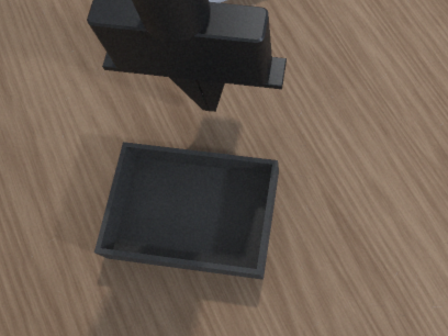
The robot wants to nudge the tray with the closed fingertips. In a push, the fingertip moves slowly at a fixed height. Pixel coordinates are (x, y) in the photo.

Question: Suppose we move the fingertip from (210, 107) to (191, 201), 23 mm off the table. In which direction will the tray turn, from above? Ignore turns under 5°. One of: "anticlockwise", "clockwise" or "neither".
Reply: neither
